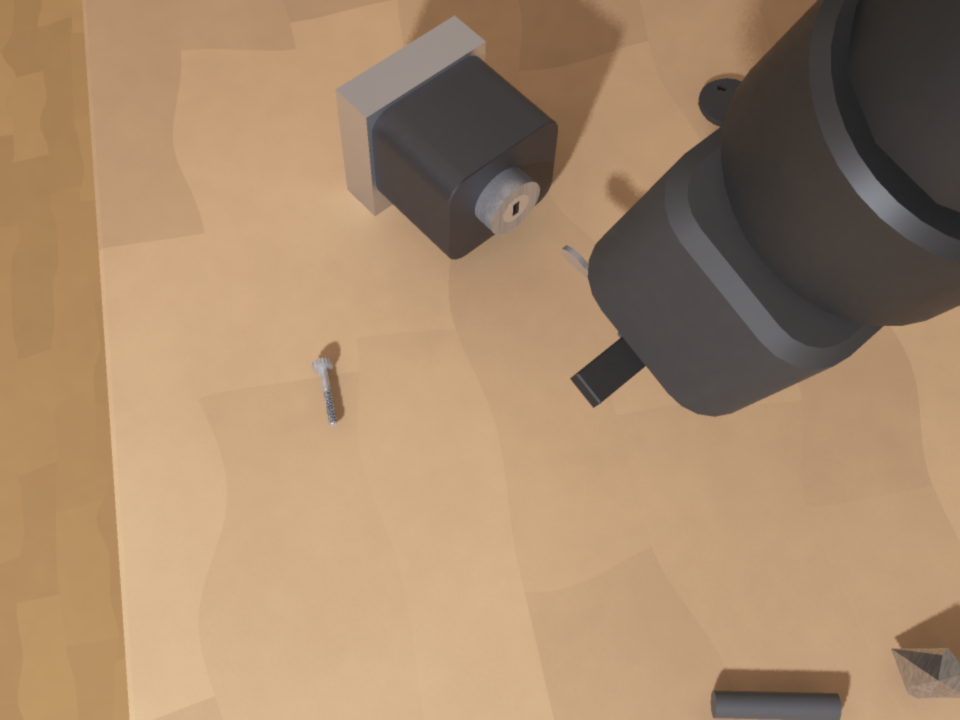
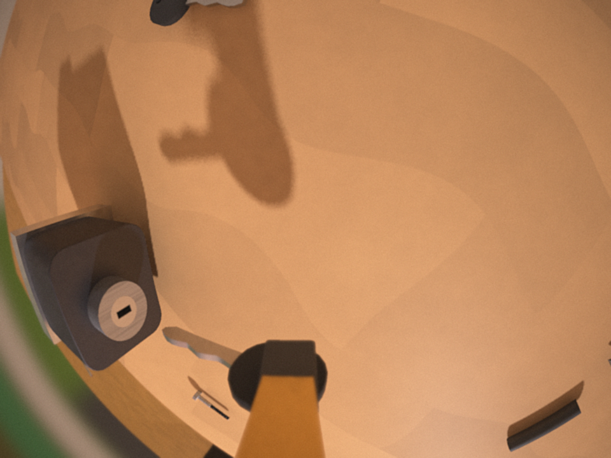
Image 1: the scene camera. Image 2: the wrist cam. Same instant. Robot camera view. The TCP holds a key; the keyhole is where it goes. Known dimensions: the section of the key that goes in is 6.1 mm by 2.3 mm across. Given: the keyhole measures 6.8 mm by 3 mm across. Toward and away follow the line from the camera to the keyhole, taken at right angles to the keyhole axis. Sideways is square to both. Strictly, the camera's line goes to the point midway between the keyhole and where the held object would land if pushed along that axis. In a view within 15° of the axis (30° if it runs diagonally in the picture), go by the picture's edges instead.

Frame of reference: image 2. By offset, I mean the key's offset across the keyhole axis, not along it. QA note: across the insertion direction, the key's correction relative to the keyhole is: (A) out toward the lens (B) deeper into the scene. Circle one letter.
B
